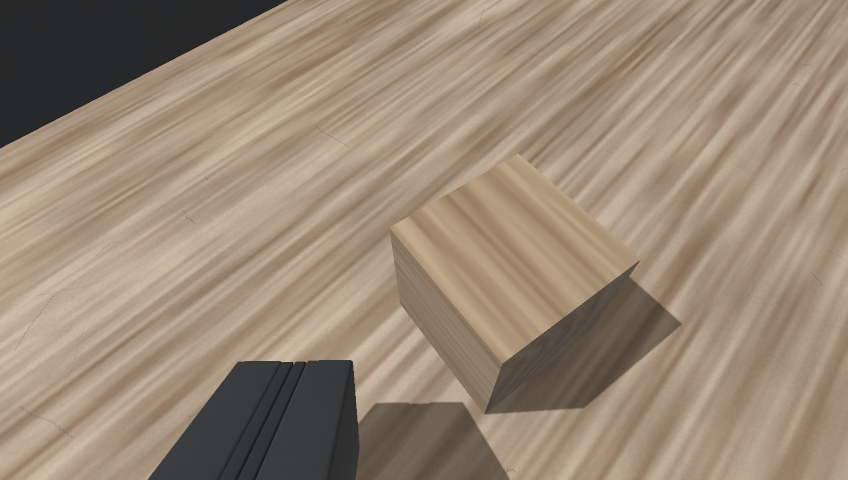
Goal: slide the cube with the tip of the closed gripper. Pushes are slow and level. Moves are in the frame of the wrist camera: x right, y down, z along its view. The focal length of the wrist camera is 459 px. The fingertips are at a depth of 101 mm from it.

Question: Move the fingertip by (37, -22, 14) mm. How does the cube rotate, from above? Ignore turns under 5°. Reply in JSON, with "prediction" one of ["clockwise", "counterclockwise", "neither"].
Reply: {"prediction": "neither"}

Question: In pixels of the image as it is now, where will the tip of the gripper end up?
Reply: (462, 296)

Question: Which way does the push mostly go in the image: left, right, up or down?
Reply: right

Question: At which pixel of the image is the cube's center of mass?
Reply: (501, 285)

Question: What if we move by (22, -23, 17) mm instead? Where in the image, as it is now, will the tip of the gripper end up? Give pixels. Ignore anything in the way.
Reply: (403, 293)

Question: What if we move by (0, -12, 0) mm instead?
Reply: (300, 350)

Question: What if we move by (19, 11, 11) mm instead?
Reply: (388, 434)

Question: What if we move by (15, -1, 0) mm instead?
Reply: (366, 404)

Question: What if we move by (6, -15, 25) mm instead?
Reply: (347, 319)
